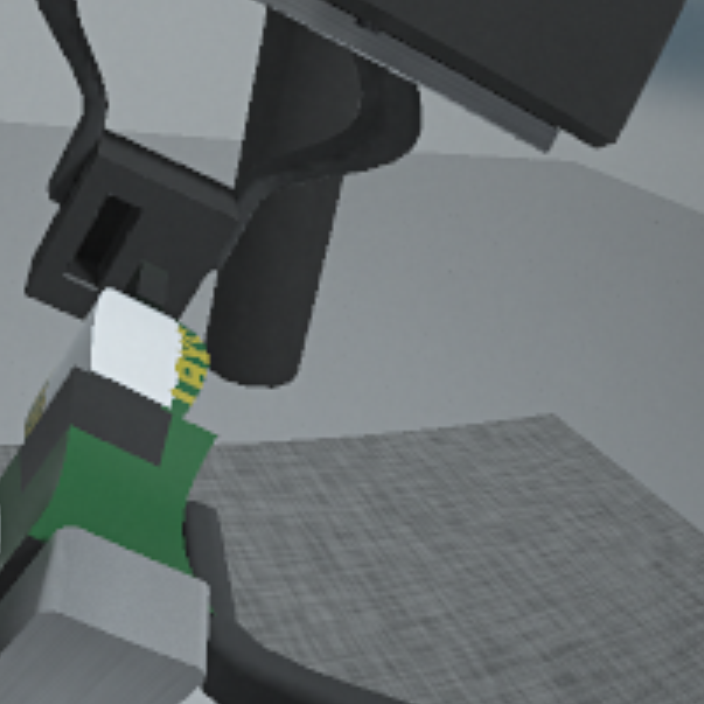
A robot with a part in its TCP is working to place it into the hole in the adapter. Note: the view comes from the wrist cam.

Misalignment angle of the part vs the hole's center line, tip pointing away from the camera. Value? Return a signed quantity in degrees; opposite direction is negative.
+1.3

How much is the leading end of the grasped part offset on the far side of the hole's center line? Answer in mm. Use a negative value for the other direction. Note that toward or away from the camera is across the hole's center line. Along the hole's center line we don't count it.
-2.1

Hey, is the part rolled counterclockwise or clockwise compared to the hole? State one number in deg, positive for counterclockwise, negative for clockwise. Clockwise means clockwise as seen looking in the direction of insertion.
-1.5

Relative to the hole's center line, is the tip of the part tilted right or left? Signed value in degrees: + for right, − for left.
+4.2

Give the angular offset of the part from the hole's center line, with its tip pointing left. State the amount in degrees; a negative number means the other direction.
-4.2

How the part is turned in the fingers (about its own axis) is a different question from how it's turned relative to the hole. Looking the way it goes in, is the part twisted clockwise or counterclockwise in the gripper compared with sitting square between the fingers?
It's twisted clockwise in the gripper.
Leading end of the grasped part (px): (130, 303)
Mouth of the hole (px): (102, 243)
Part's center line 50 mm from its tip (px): (93, 506)
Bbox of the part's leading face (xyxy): [96, 259, 166, 344]
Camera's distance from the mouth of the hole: 17.0 cm
